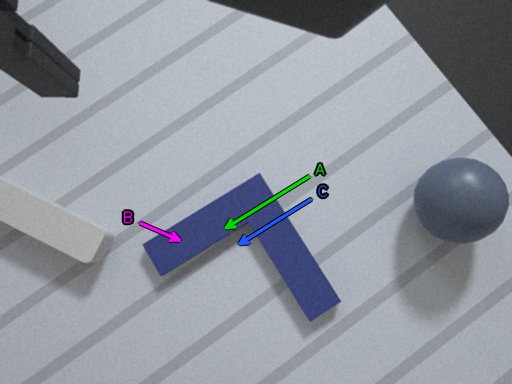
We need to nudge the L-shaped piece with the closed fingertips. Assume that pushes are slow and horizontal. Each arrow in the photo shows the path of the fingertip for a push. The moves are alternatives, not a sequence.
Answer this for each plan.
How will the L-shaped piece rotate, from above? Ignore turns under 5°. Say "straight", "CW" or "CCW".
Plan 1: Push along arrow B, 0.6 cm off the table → CCW
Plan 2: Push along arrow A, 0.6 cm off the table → CCW
